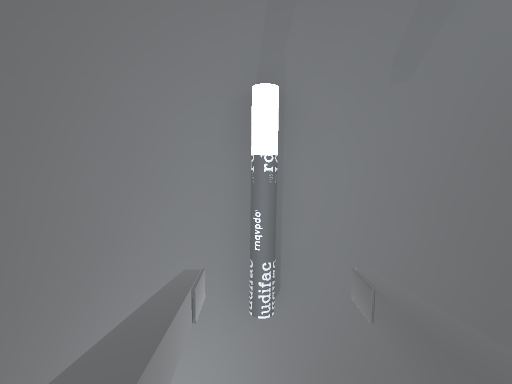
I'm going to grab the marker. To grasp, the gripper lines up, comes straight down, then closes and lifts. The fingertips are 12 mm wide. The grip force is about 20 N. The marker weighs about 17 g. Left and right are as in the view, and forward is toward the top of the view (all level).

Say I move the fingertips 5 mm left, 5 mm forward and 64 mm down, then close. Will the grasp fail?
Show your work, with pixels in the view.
Open fingertips: (215, 232) and (308, 232)
Their height above the table: 6 mm
Way in: clear.
The fingers overlap it by 10 mm from their tips.
Width at the pads: 15 mm
Once gripped, the pads press on it head-on.
Weight: about 17 g
Center of mass: (263, 203), 19 mm horizontally from the middle of where it's gripped
The pads can hold that.
Answer: No.
